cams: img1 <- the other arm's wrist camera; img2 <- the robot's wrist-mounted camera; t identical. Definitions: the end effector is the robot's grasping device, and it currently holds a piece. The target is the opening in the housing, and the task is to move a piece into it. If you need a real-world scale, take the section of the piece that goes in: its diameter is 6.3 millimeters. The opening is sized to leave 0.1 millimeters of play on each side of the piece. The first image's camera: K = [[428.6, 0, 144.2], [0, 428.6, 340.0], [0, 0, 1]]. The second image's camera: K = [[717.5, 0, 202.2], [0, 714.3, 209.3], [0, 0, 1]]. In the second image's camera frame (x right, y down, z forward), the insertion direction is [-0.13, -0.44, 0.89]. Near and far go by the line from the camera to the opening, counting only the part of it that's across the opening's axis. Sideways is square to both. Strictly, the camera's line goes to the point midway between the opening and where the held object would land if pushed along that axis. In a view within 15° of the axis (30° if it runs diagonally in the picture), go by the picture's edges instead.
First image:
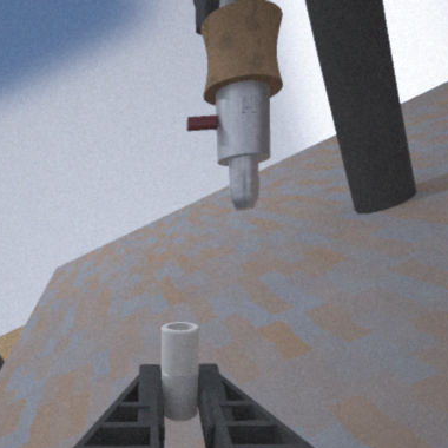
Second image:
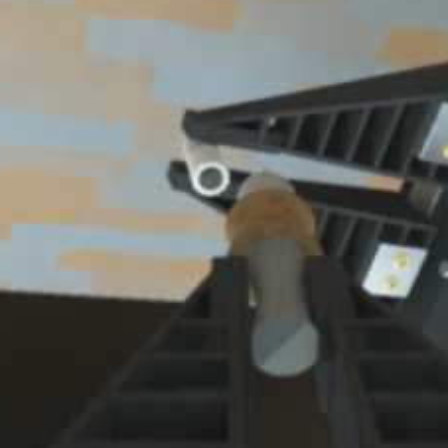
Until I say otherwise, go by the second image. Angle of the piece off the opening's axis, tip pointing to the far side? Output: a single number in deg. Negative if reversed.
4
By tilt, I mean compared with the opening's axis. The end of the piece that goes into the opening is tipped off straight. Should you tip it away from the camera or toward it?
toward
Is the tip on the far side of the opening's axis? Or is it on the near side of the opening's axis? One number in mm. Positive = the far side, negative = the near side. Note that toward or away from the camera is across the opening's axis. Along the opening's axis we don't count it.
-8.3
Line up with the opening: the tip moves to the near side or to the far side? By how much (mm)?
8.3 mm to the far side
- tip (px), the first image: (244, 208)
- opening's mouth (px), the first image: (180, 326)
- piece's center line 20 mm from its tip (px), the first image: (242, 110)
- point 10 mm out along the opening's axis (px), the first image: (180, 286)
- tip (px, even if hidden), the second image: (263, 177)
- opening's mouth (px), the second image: (211, 178)
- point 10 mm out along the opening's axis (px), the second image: (217, 195)
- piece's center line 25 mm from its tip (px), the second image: (270, 232)
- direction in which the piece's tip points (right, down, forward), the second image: [0.03, -0.44, 0.90]
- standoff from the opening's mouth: 27.5 mm
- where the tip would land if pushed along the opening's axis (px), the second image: (240, 132)
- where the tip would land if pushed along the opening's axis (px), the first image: (238, 330)
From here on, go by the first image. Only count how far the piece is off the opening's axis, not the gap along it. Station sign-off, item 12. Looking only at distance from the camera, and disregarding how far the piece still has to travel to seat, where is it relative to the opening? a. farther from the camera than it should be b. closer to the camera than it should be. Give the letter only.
b
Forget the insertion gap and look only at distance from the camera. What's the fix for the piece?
Move it away from the camera.
